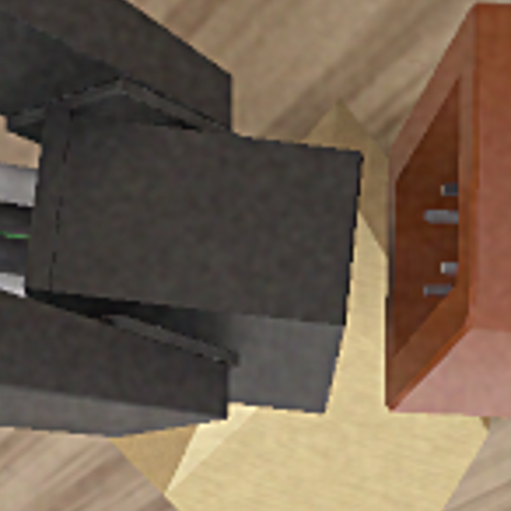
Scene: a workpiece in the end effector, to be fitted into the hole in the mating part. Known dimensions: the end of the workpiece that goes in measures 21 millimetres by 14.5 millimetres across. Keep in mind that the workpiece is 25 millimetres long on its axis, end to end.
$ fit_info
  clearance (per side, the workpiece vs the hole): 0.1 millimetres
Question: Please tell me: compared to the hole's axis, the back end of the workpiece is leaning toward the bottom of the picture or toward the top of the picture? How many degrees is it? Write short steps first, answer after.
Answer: Leading end at (343, 291)
20 mm back along its center line: (109, 263)
If it were straight, that would be at (107, 278)
The difference has a component of 14.3 px toward the top of the picture
At about 12.48 px/mm, that's 14.3 / 12.48 = 1.1 mm
Its back end leans asin(1.1 / 20) = 3° that way, so its leading end points toward the bottom of the picture
So: up, 3°
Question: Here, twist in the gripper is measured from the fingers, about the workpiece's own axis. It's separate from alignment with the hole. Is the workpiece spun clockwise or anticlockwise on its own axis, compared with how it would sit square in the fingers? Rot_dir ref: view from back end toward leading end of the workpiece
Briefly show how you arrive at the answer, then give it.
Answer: Across its leading end, its midline runs from (335, 374) to (352, 210)
Square in the fingers, that would run from (334, 376) to (353, 207)
So it's rolled about 6° anticlockwise
So: anticlockwise
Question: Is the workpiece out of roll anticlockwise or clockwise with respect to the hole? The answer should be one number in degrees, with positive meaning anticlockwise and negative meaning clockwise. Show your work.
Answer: Across its leading end, its midline runs from (335, 374) to (352, 210)
Matched to the hole, that would run from (334, 376) to (352, 207)
So it's rolled about 6° anticlockwise
So: 6
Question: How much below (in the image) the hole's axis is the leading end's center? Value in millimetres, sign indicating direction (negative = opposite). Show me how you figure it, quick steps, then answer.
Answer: Leading end at (343, 291), hole at (424, 227)
Gap along the axis ≈ 3.5 mm
Pushed straight in, it lands at (384, 294)
Its miss has a component of 69.2 px toward the bottom of the picture
Scale that way ≈ 12.98 px/mm
Offset = 69.2 / 12.98 = 5.3 mm
So: 5.3
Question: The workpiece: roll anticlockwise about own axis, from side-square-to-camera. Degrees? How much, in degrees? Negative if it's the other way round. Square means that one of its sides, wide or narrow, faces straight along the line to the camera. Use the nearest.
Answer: 23
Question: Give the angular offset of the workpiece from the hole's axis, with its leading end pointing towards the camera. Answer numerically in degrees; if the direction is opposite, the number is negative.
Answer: 8
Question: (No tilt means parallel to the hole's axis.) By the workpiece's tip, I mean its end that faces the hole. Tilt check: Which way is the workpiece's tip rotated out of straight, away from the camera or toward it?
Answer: The tip is rotated 8° toward the camera.
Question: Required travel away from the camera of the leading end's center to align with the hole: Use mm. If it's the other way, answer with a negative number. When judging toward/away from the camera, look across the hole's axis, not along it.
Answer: -13.8
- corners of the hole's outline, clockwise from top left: (460, 73), (457, 283), (393, 358), (396, 179)
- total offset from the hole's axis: 14.8 mm
